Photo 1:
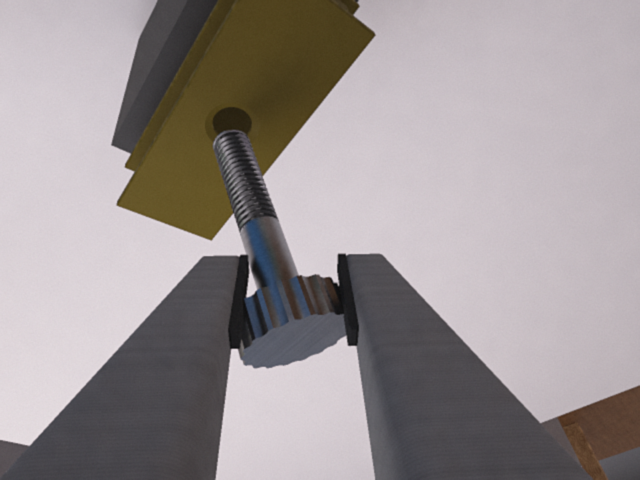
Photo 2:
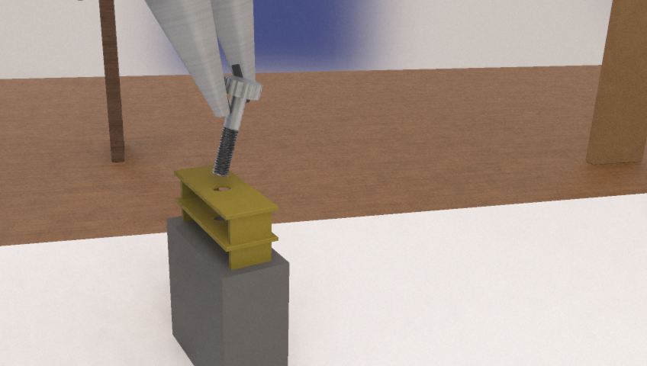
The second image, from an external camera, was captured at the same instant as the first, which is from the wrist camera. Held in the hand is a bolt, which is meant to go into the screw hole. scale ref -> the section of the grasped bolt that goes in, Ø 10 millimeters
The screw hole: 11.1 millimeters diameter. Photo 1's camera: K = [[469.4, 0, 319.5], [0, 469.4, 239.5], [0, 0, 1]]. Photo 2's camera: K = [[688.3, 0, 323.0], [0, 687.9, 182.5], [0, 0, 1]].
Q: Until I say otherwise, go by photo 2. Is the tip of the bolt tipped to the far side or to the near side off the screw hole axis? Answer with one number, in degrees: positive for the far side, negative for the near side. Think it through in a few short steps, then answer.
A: If it were straight, the bolt would be seen about 71° from end-on
It's seen about 75° from end-on
Its tail end leans 75 - 71 = 4° to the far side, so its tip points to the near side
So: -4
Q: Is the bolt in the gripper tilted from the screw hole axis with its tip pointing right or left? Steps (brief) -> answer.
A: Tip at (219, 173)
50 mm back along its center line: (239, 94)
If it were straight, that would be at (218, 93)
The difference has a component of 21.5 px right
At about 1.72 px/mm, that's 21.5 / 1.72 = 12.5 mm
Its tail end leans asin(12.5 / 50) = 14° that way, so its tip points left
So: left
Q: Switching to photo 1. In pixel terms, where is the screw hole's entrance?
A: (232, 127)
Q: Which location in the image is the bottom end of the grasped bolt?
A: (230, 142)
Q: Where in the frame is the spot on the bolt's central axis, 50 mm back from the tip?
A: (285, 305)
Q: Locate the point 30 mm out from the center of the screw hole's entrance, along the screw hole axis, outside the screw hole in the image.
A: (235, 197)
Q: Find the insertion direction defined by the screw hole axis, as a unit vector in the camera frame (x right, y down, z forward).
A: [-0.15, -0.72, 0.68]
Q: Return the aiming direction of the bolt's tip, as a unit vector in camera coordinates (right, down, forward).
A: [-0.33, -0.80, 0.51]
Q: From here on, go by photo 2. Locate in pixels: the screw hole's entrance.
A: (221, 186)
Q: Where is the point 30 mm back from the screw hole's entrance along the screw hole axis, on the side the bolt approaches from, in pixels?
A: (220, 139)
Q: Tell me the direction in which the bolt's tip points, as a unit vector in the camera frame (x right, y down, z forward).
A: [-0.27, 0.94, 0.23]
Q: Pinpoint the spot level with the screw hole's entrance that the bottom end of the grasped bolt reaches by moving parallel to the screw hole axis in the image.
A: (220, 186)
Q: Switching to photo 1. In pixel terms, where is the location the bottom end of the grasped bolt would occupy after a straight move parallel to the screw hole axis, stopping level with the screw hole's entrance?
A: (230, 125)
